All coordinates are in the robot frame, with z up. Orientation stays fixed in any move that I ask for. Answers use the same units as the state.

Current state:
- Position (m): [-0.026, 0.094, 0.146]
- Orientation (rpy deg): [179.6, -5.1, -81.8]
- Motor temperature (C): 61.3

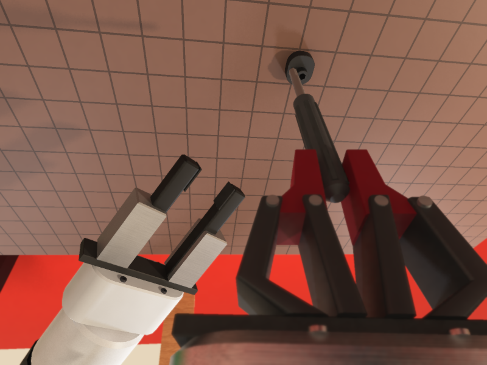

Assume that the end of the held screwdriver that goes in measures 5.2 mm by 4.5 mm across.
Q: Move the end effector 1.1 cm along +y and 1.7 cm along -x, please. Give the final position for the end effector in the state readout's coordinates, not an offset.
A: [-0.043, 0.105, 0.146]

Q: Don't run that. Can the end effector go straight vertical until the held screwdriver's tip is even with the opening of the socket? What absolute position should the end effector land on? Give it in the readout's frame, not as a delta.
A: [-0.026, 0.094, 0.103]
